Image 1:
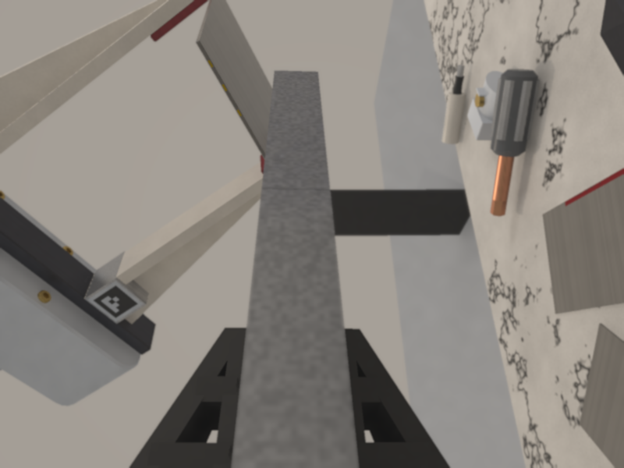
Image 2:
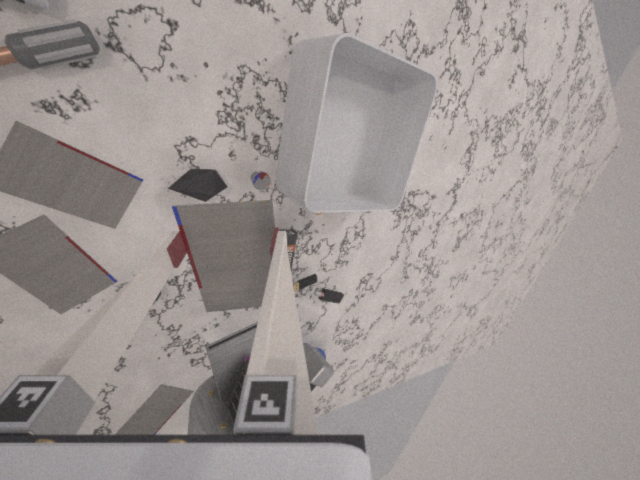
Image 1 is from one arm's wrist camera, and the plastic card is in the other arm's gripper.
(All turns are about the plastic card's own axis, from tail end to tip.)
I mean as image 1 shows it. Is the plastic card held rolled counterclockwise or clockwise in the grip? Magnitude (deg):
Clockwise, 8°
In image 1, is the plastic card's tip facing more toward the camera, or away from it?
Toward
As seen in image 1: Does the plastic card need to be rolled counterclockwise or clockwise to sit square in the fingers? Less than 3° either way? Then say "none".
Counterclockwise
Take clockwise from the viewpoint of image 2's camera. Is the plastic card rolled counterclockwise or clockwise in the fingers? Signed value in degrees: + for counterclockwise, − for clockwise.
8
